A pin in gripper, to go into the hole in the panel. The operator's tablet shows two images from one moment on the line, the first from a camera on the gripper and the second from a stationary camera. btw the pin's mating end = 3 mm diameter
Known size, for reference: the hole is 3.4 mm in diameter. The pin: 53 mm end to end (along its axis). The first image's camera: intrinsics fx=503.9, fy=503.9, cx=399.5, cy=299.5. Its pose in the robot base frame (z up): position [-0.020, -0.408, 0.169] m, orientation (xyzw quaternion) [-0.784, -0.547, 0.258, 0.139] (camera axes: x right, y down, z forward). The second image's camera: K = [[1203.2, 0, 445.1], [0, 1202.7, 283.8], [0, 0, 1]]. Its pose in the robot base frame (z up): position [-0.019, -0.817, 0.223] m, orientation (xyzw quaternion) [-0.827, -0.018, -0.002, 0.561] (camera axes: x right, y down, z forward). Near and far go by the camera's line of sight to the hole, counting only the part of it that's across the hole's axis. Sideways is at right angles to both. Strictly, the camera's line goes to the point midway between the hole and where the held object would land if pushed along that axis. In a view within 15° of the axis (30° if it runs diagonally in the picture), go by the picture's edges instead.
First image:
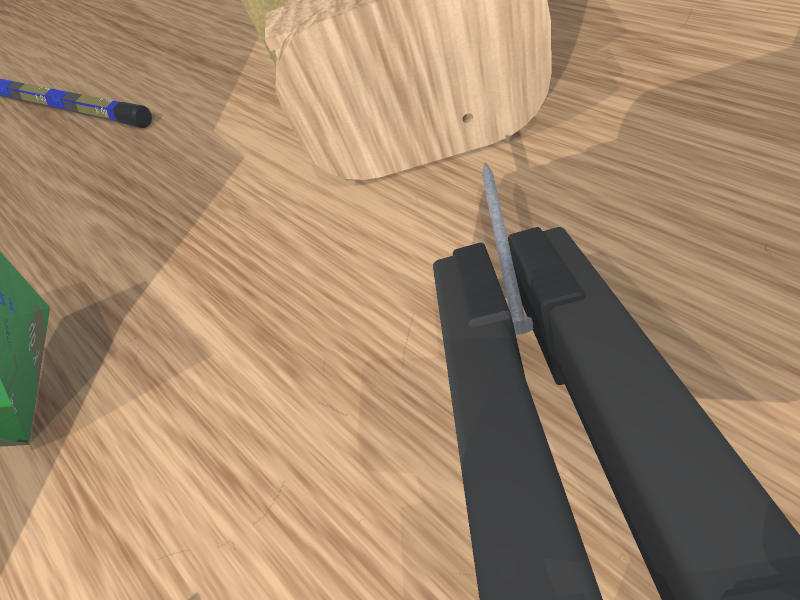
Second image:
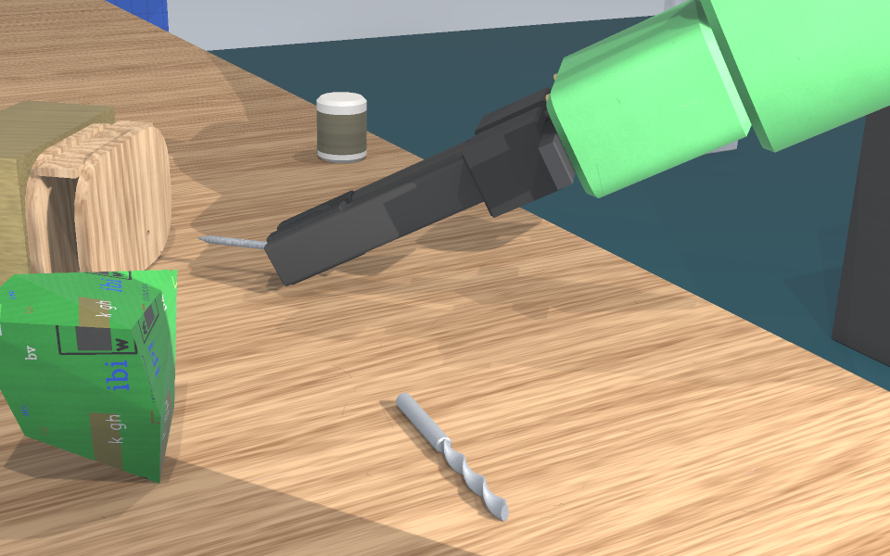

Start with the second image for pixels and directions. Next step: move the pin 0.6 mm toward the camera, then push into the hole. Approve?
Not yet. Swing the pin's tail end 4 degrees away from the camera, pivoting on its leading end. Then make that move, and guide it straight in.
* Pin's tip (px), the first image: [485, 162]
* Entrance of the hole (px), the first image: [467, 118]
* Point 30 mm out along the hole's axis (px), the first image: [491, 188]
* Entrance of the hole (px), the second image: [148, 234]
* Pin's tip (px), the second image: [198, 238]
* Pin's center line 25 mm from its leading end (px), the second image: [258, 244]
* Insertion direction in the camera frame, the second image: [-0.99, -0.08, 0.15]
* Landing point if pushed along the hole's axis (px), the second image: [148, 234]
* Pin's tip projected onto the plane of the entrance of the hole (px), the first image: [470, 117]
